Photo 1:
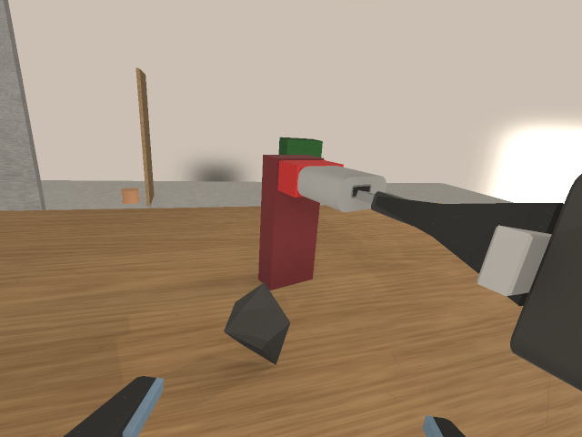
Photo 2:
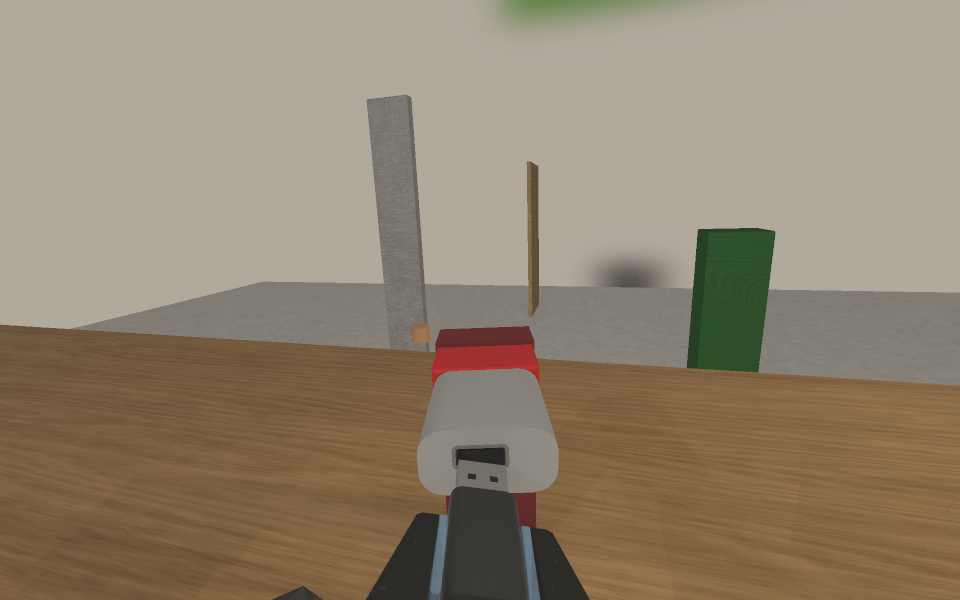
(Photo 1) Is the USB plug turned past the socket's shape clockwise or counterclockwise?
clockwise
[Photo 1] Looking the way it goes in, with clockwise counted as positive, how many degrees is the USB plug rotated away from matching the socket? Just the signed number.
+11
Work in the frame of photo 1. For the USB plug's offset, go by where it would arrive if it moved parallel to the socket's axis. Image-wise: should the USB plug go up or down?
Up
